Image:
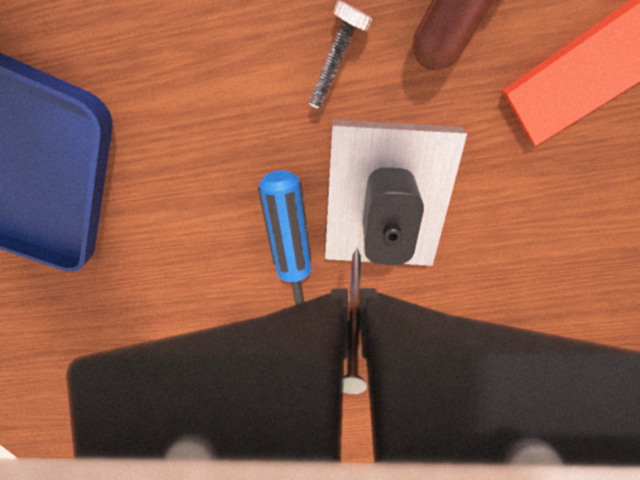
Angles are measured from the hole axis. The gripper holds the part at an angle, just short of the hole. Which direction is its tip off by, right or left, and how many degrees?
Right, 3 degrees
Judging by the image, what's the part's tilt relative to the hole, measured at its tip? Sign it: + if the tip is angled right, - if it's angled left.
3°
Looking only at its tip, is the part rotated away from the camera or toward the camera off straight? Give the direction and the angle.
Toward the camera, 2°
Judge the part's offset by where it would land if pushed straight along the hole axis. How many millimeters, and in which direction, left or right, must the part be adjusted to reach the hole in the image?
15.5 mm, right
